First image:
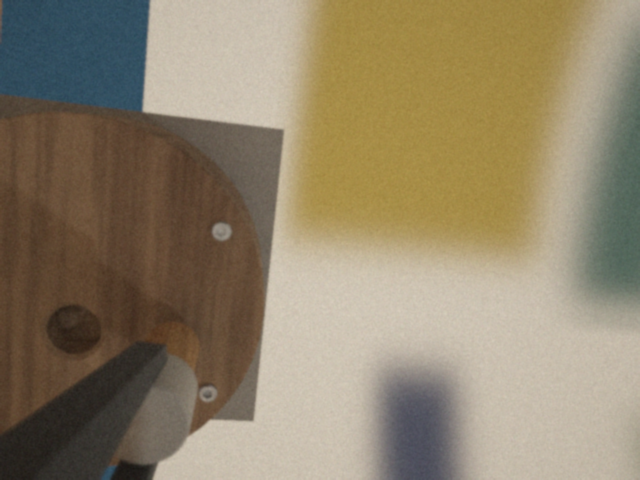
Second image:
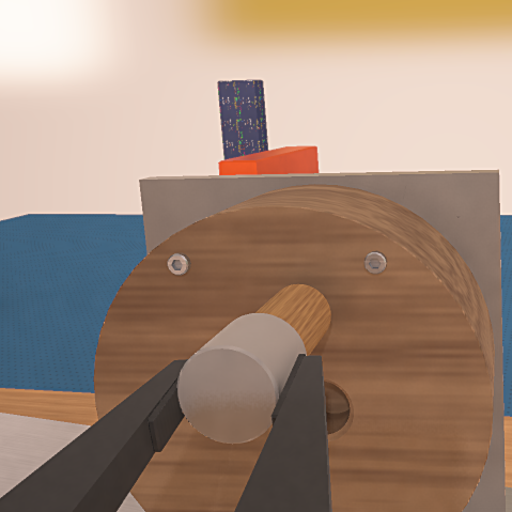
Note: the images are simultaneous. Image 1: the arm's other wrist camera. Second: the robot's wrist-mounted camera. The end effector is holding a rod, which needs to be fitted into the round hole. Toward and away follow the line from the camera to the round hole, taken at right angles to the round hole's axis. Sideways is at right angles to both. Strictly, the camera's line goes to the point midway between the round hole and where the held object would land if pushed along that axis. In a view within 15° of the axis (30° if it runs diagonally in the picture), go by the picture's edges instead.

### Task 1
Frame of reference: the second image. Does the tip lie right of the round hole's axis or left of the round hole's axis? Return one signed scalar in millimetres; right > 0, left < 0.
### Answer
-2
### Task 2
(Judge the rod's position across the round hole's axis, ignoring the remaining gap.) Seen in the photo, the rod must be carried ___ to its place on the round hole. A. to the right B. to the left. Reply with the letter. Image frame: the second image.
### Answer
A
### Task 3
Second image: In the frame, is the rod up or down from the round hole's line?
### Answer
It's up from the line in the frame.
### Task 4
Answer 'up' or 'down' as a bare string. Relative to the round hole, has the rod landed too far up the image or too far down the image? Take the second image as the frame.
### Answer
up
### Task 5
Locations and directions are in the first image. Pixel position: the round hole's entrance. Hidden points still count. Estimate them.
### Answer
(72, 331)
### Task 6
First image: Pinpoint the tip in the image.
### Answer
(172, 346)
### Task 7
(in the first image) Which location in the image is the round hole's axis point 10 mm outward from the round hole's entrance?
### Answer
(61, 344)
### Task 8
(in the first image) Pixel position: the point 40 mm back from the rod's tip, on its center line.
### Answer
(147, 417)
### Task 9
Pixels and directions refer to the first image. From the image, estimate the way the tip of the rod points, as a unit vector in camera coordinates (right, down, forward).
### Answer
[-0.13, -0.21, 0.97]
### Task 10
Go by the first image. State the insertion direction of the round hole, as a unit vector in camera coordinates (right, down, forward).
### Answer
[-0.13, -0.21, 0.97]
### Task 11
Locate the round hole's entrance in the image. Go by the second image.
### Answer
(319, 410)
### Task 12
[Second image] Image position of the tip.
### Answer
(300, 314)
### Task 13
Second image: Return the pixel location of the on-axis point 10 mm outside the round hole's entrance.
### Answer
(308, 429)
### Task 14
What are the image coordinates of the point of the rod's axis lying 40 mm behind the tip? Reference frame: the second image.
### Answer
(234, 387)
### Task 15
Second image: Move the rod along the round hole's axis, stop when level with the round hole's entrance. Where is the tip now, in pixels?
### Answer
(310, 303)
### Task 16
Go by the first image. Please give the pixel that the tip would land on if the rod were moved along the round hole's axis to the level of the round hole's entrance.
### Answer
(176, 336)
